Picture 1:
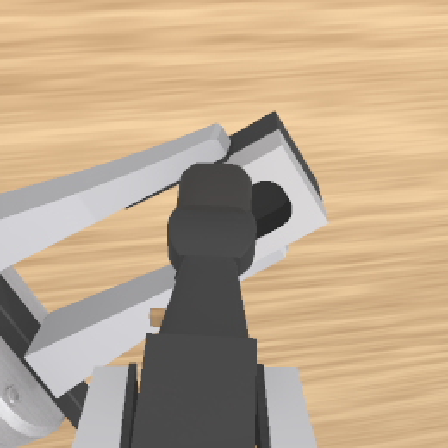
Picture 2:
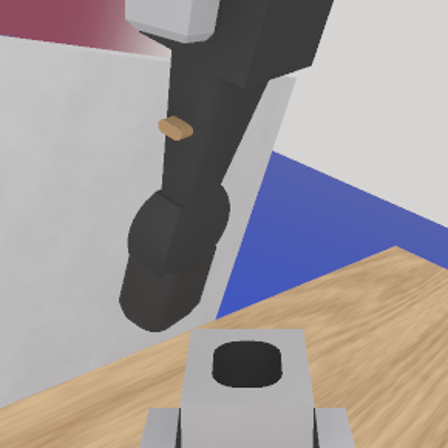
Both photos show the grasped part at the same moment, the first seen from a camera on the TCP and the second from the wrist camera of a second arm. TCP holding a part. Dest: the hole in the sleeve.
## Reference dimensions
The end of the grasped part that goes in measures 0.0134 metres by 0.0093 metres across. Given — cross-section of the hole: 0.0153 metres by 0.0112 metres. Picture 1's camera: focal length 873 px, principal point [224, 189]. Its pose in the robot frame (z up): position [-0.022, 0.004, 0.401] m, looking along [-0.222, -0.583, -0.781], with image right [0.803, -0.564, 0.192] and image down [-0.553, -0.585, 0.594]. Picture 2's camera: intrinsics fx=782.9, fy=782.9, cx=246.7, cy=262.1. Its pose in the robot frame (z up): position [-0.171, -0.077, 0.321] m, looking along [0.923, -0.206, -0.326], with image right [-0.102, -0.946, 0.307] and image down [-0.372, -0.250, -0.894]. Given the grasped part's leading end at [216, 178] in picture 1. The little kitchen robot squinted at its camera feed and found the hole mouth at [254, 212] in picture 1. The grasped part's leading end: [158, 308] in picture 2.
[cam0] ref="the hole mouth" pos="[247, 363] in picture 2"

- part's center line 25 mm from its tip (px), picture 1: [208, 278]
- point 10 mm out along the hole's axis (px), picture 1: [256, 233]
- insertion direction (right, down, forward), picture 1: [0.00, -0.39, 0.92]
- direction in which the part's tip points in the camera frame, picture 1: [0.05, -0.68, 0.73]
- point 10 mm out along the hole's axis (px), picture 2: [247, 307]
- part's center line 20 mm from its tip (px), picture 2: [186, 202]
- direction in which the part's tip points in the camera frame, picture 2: [-0.27, 0.79, 0.56]
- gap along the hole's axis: 10.2 mm
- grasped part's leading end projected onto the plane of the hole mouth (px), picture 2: [160, 365]
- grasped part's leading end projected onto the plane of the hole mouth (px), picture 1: [216, 159]
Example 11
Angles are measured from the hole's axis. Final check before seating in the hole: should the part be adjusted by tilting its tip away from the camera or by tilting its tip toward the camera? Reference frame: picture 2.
It should be adjusted by tilting its tip 14.0° toward the camera.
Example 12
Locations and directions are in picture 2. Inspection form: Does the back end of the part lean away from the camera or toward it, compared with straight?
The back end leans 14.0° toward the camera.
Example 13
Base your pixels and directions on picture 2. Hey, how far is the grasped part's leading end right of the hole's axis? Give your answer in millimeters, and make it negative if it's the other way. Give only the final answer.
-14.0
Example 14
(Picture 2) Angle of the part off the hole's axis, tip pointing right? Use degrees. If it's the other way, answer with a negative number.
-14.7
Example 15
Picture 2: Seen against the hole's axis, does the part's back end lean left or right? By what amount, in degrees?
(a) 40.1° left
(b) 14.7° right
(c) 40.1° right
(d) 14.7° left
b
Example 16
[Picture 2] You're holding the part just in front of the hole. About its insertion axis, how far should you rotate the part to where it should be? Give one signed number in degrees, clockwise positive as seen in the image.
-32.4°
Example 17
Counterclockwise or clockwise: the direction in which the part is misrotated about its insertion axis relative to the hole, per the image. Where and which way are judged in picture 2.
clockwise
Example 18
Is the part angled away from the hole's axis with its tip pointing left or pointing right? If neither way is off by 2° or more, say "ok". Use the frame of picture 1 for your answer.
right
